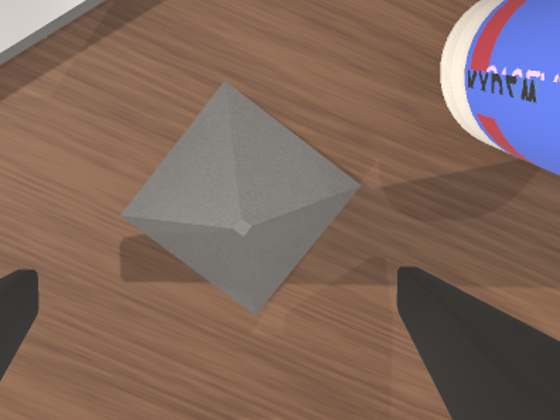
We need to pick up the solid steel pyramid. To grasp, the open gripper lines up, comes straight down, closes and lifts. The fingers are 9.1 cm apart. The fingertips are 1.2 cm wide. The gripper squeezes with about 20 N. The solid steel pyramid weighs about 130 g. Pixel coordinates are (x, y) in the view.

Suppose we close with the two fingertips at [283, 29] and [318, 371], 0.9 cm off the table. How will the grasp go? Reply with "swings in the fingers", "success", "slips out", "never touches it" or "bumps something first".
slips out
